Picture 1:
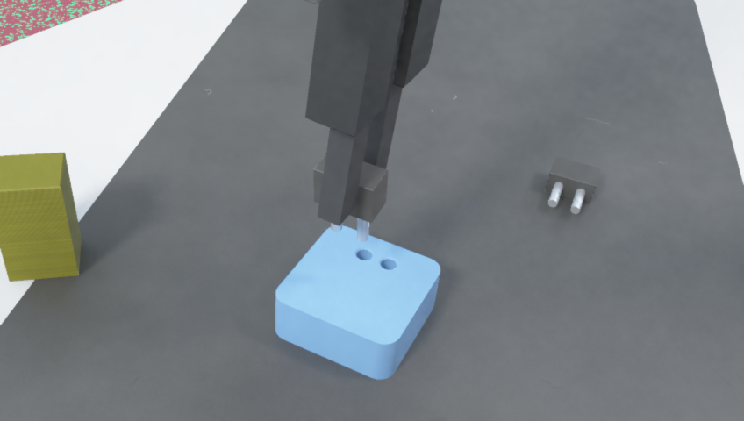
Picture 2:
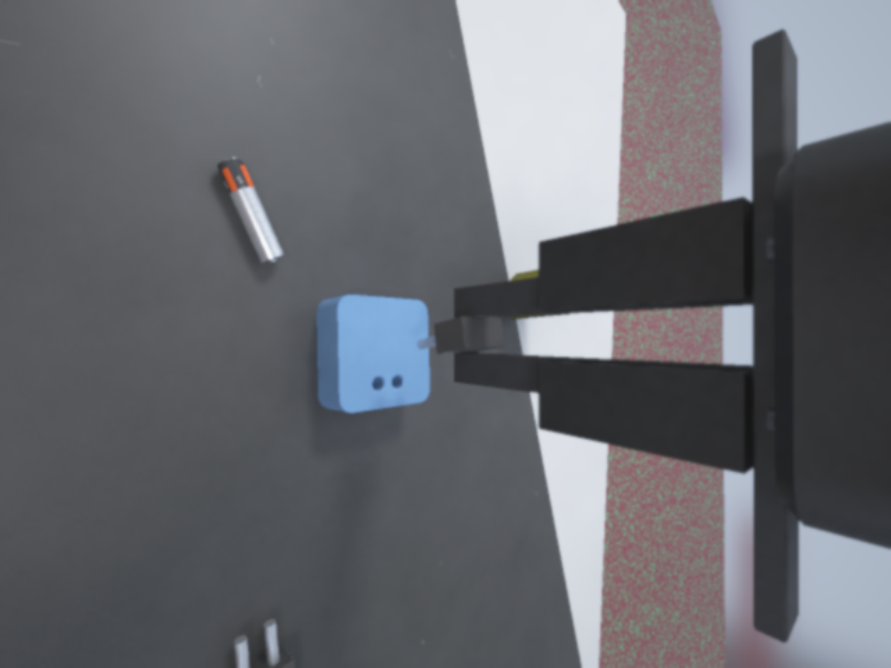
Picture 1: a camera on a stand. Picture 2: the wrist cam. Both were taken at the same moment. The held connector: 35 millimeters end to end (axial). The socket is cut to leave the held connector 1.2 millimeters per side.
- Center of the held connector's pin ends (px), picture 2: [430, 344]
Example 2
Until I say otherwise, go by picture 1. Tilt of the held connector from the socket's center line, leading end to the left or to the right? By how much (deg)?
2° right
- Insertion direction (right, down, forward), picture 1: [-0.08, 0.77, 0.63]
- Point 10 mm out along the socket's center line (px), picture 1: [378, 241]
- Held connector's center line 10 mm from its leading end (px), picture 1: [349, 215]
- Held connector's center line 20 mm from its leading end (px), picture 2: [459, 337]
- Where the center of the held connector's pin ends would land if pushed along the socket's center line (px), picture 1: [345, 280]
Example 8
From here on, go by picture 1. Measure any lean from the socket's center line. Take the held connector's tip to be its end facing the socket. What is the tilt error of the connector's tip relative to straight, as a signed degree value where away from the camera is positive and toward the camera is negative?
+6°
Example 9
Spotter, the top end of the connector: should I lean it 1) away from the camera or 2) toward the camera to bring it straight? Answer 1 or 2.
1
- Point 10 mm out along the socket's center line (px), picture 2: [400, 384]
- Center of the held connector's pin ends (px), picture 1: [349, 232]
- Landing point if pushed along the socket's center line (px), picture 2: [396, 345]
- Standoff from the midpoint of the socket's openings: 2.71 cm
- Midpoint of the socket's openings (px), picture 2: [388, 383]
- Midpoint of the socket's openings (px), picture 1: [376, 258]
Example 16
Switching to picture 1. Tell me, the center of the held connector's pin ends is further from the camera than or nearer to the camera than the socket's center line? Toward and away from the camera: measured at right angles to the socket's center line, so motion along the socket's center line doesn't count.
Nearer
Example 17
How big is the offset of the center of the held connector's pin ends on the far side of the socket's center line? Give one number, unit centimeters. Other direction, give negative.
-1.58
